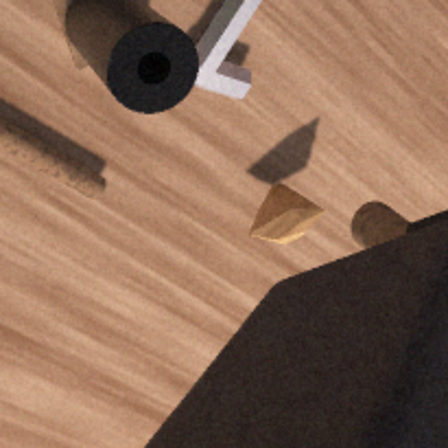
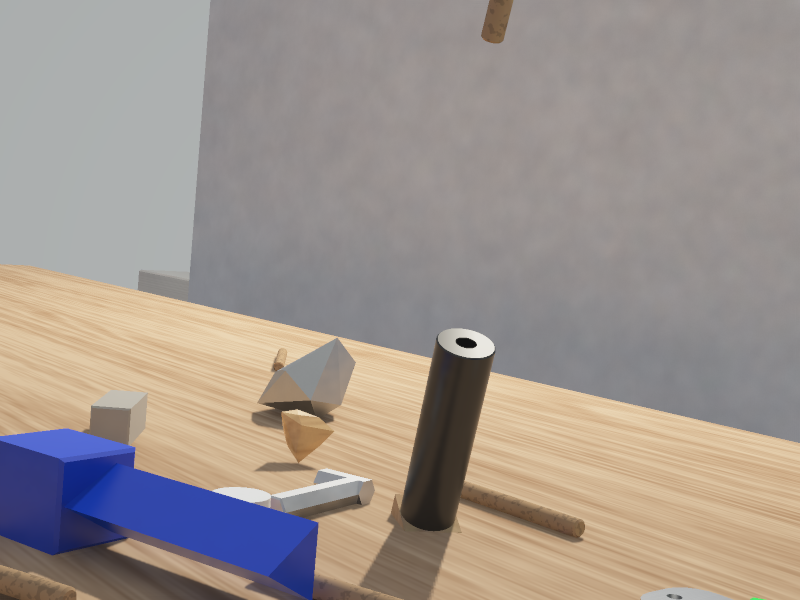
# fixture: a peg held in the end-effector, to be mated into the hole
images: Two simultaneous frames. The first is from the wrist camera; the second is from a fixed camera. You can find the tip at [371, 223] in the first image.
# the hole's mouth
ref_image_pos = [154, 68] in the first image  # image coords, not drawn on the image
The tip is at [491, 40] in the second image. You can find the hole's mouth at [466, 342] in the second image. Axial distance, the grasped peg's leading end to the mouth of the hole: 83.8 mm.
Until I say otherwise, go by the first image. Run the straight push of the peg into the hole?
No. Tilt the peg's rear end 2° right and 3° toward the bottom of the picture, pivoting on its tip. Shift the peg 10.6 mm left and 4.8 mm toward the top of the picture. Then slide it straight in.
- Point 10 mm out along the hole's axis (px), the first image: [165, 78]
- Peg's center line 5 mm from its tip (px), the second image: [496, 21]
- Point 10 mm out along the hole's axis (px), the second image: [473, 312]
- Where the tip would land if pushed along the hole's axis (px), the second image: [432, 326]
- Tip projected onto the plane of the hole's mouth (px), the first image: [210, 88]
